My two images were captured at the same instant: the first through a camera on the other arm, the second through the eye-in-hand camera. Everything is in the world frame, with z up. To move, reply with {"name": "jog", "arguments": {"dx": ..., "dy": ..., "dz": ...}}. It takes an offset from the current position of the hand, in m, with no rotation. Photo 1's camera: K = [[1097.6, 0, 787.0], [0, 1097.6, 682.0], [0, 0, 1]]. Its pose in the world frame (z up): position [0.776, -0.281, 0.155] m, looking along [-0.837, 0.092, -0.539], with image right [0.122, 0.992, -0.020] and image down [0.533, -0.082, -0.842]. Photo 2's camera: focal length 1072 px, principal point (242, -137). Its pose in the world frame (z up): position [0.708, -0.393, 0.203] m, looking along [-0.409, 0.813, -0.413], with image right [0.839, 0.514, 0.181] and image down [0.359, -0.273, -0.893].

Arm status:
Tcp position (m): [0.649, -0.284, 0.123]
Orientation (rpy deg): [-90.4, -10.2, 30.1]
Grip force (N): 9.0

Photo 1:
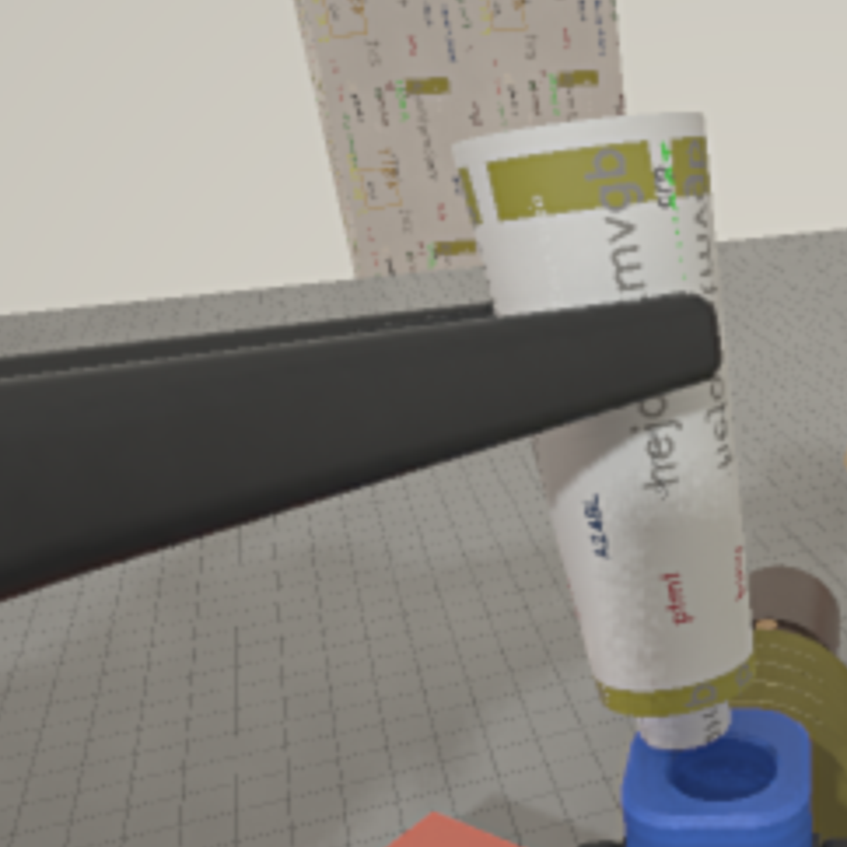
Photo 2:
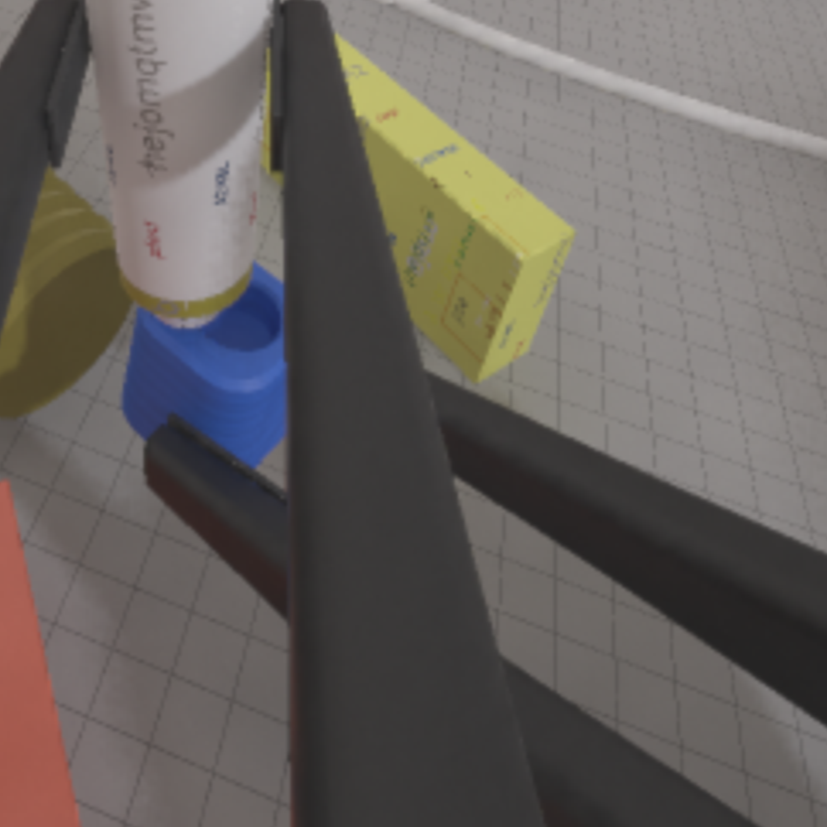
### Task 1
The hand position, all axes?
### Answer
[0.649, -0.284, 0.123]
